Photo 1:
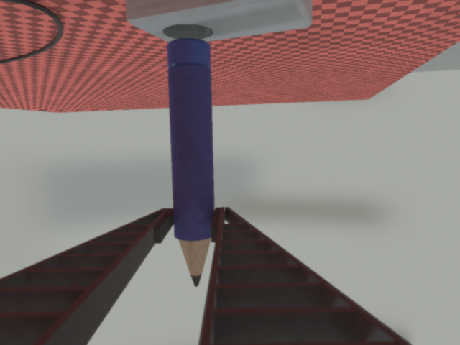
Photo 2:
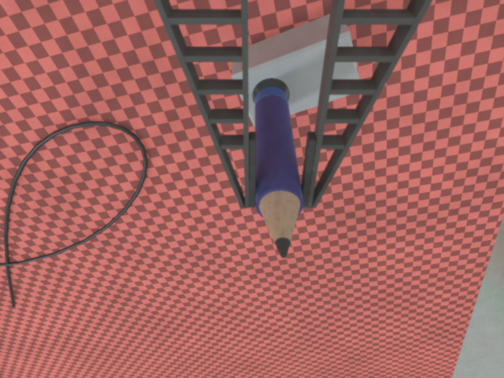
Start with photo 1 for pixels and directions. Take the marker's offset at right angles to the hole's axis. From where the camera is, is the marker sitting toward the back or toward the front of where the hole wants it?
back

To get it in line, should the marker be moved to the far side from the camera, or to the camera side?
To the camera side, 1.0 mm.
